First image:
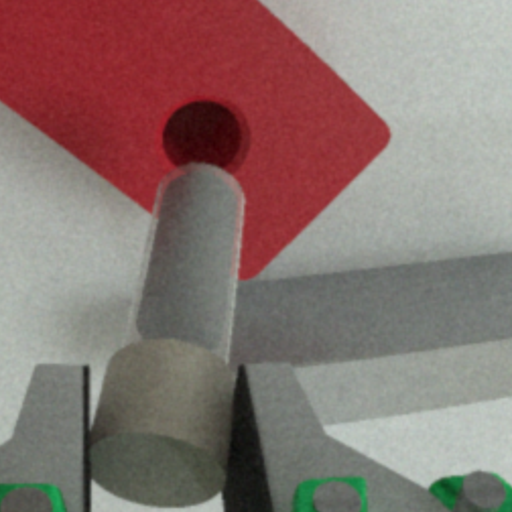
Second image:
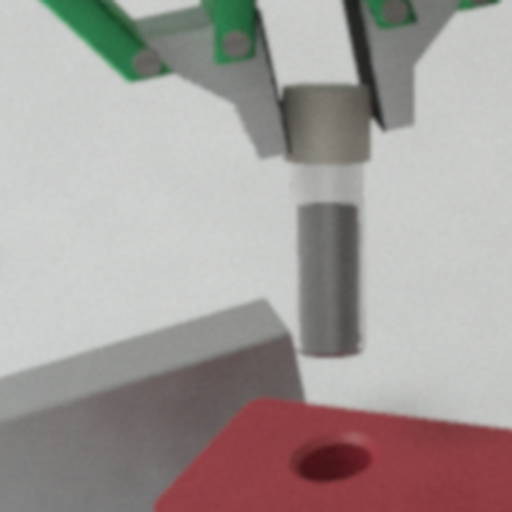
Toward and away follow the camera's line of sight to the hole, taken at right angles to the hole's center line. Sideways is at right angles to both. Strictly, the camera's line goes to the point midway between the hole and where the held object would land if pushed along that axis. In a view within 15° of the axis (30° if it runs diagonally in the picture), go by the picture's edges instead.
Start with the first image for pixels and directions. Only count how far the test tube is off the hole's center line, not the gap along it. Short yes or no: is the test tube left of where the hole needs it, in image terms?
Yes

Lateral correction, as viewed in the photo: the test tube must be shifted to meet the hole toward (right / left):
Right

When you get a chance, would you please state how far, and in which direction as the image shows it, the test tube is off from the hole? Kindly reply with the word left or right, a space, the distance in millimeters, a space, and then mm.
left 3.1 mm

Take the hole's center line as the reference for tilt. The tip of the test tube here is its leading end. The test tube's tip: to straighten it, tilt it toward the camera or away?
Away, by 10°.

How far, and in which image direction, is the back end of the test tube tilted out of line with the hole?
17° to the left

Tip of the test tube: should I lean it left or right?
Left.

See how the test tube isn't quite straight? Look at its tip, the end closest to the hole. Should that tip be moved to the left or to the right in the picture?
Left
